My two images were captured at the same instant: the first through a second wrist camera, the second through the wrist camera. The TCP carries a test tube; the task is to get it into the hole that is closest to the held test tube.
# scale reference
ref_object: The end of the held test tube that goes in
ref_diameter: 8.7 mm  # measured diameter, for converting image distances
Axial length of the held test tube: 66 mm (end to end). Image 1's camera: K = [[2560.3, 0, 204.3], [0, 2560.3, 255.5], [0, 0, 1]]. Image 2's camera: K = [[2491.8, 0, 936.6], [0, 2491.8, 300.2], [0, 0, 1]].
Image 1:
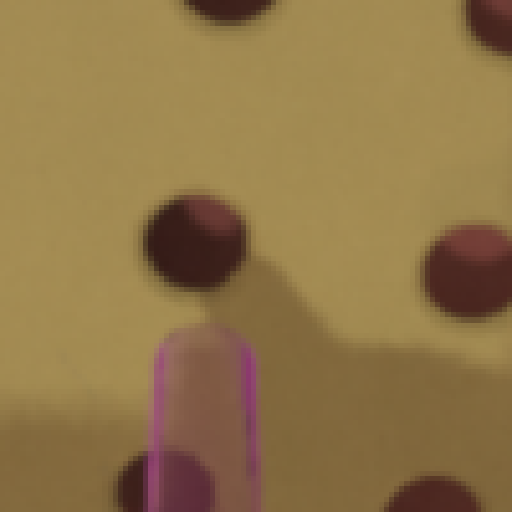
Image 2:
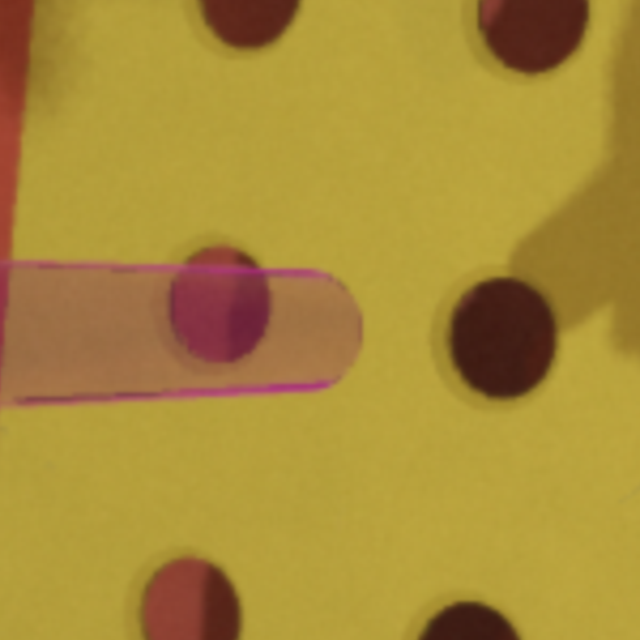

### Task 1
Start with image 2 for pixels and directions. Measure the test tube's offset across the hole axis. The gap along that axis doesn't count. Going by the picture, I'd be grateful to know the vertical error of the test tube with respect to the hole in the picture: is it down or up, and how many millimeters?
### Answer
Up, 0.8 mm
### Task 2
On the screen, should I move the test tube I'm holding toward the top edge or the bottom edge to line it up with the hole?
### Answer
bottom
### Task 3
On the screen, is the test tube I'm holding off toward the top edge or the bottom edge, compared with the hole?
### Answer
top
